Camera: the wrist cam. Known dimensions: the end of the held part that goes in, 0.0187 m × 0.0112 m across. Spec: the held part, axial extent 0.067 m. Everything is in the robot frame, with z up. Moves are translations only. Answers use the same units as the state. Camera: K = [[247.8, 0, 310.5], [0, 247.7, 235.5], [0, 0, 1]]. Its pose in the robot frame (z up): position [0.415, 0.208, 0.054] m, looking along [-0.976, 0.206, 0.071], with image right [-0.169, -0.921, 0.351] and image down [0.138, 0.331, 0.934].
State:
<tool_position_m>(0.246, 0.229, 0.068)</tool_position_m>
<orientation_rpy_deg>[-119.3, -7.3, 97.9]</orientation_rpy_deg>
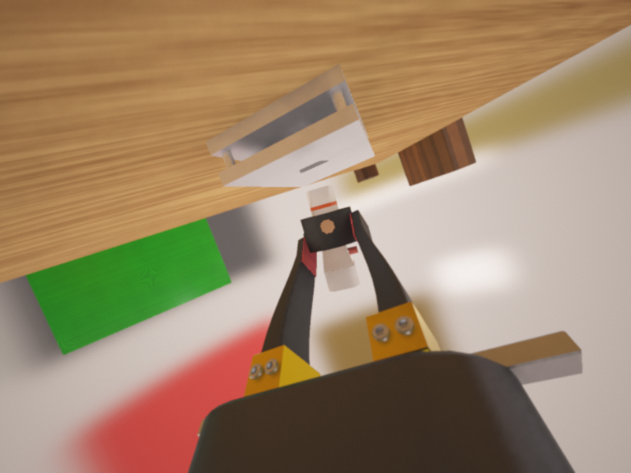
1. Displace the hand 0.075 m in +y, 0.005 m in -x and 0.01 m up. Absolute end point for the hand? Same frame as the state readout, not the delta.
(0.241, 0.304, 0.078)
